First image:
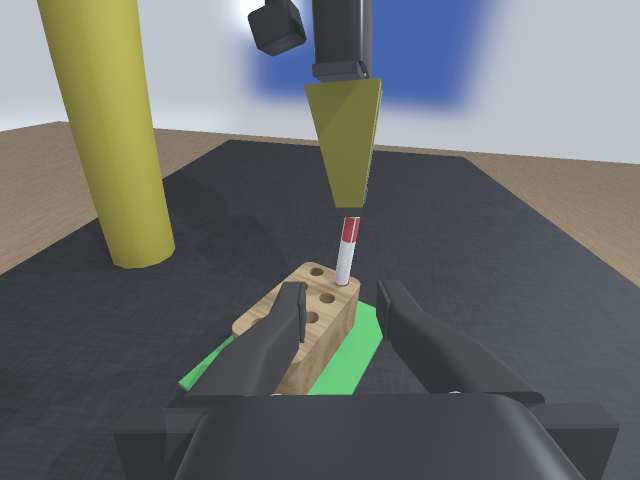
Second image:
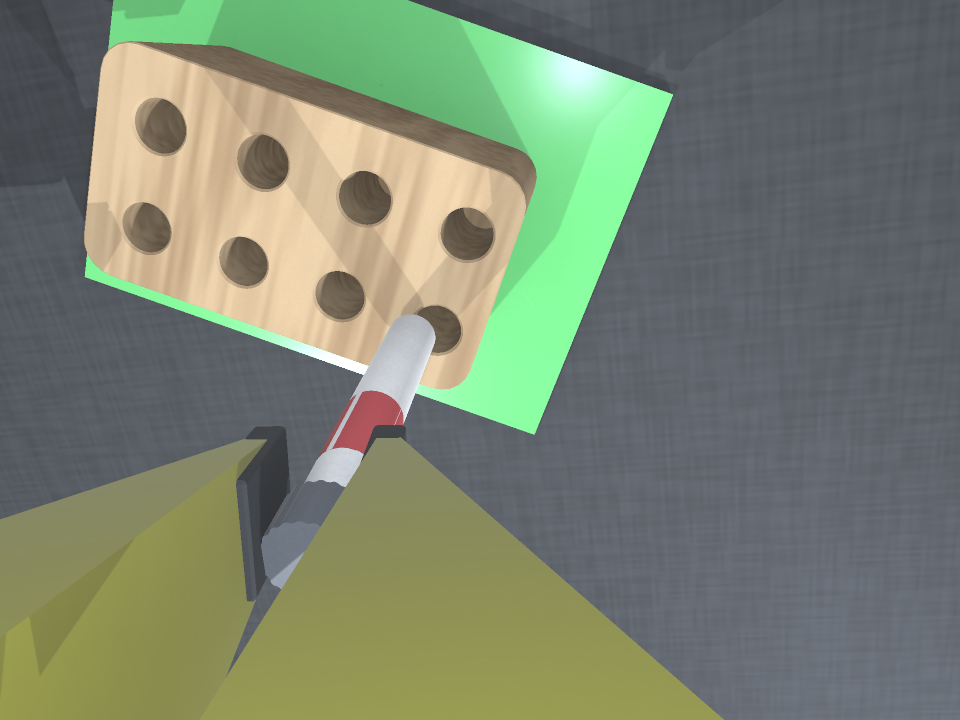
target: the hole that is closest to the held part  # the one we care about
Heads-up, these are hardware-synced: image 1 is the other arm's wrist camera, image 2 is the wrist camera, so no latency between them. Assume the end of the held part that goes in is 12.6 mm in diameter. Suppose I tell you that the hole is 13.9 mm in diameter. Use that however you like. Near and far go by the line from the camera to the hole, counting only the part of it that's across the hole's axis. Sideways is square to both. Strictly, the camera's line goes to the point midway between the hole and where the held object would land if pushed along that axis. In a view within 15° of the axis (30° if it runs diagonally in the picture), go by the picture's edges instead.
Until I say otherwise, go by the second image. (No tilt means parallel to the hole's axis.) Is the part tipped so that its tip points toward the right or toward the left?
Its tip points toward the left.
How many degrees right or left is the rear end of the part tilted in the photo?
3° right.
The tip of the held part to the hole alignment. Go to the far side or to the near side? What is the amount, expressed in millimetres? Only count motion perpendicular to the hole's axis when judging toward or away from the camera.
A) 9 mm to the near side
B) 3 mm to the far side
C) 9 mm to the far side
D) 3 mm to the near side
D
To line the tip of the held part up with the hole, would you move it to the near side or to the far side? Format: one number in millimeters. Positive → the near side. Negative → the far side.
+3
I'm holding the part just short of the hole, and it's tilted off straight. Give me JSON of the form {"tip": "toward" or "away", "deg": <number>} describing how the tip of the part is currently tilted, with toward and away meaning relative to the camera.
{"tip": "toward", "deg": 2}
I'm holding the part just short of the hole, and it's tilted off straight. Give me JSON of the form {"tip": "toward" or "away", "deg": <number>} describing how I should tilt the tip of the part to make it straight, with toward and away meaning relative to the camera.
{"tip": "away", "deg": 2}
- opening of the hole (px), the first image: (341, 281)
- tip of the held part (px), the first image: (341, 281)
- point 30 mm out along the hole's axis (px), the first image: (344, 254)
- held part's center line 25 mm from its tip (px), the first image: (345, 259)
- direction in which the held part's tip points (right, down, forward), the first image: [-0.11, 0.87, 0.48]
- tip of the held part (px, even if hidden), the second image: (412, 334)
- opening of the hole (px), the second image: (435, 330)
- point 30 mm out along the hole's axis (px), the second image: (413, 372)
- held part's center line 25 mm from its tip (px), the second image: (393, 375)
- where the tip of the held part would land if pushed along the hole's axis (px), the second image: (415, 329)
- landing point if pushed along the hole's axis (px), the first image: (340, 285)
